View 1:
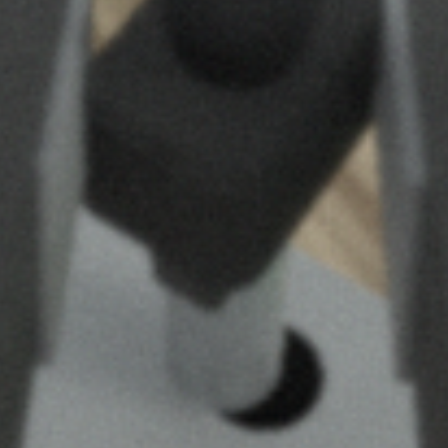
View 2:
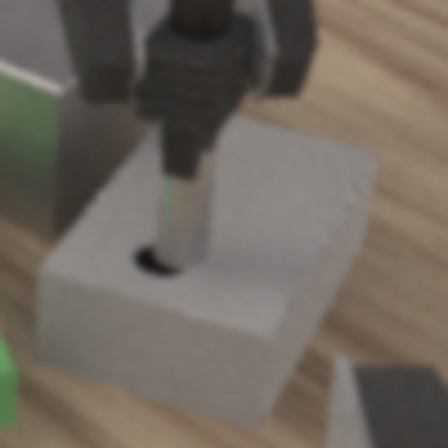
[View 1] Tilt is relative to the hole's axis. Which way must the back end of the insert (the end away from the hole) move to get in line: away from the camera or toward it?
Away from the camera

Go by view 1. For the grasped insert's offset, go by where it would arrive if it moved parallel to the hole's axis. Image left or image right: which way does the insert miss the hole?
Image left

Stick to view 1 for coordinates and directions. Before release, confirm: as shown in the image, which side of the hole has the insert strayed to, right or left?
Left

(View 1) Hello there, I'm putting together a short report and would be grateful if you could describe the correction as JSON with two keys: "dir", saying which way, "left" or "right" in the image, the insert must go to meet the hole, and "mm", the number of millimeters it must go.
{"dir": "right", "mm": 3}
